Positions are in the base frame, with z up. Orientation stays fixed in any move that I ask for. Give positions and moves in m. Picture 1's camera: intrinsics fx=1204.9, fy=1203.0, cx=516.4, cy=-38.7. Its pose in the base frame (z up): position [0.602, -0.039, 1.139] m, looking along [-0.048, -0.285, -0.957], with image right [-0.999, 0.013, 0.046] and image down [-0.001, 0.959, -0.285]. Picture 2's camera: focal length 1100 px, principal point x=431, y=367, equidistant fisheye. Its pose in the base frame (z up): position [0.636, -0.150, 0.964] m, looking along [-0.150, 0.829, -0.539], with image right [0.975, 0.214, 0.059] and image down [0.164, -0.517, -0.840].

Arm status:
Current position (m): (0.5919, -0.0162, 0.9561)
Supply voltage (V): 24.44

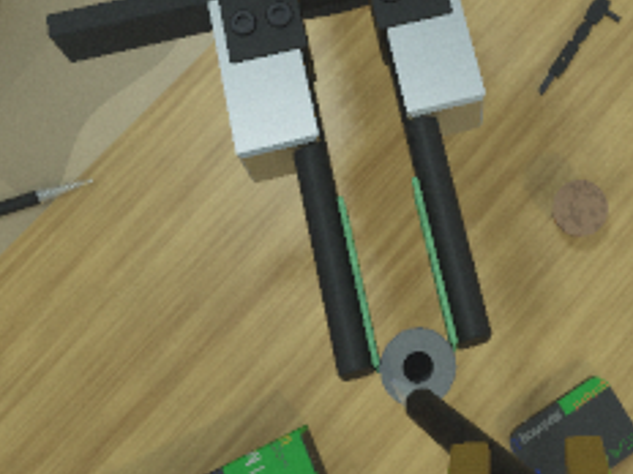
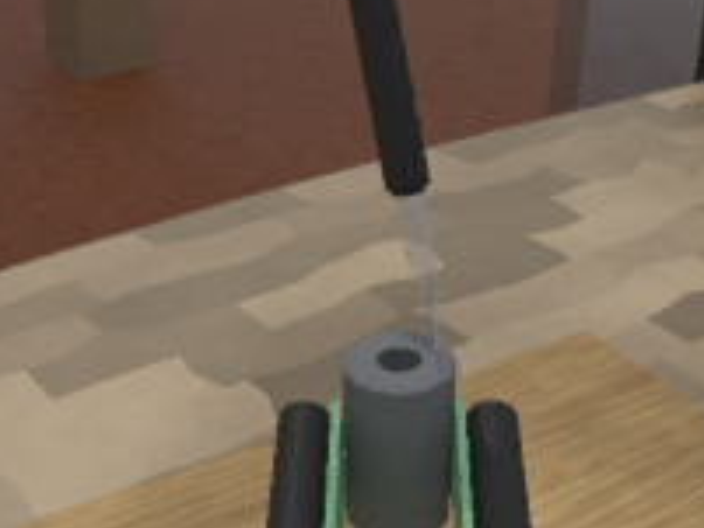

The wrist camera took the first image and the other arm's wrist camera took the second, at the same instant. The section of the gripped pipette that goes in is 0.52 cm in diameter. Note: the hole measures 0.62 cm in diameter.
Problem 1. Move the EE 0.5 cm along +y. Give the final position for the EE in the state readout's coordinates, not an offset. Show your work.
Now at (0.5919, -0.0162, 0.9561)
Move by (0.0000, 0.0050, 0.0000)
x: 0.5919 + 0.0000 = 0.5919
y: -0.0162 + 0.0050 = -0.0112
z: 0.9561 + 0.0000 = 0.9561
Answer: (0.5919, -0.0112, 0.9561)
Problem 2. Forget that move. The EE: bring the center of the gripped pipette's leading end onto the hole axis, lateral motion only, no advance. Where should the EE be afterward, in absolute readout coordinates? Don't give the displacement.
(0.5871, -0.0188, 0.9559)
